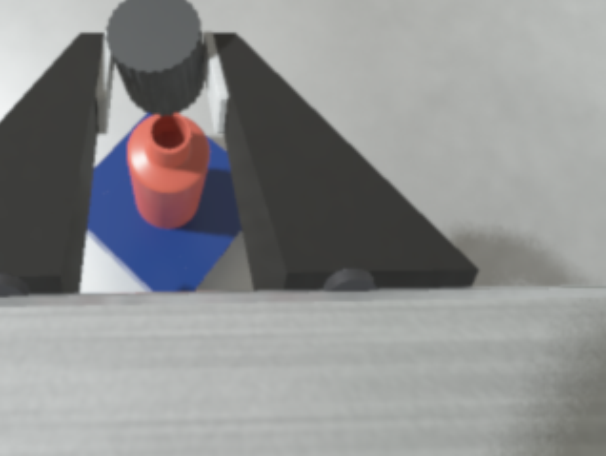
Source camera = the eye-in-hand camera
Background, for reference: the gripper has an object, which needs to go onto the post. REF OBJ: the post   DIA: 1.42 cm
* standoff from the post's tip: 39.7 mm
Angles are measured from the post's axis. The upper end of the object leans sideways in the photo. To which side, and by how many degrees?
Left, 6°
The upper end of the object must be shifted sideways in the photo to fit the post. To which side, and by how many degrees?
Right, 6°
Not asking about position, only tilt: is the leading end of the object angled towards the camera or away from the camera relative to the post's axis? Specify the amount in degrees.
away, 1 degree
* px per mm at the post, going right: 3.1
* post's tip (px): (169, 131)
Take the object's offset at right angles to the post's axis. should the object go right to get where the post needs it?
yes
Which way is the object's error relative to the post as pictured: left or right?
Left
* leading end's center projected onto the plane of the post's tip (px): (164, 133)
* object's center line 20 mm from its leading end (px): (155, 39)
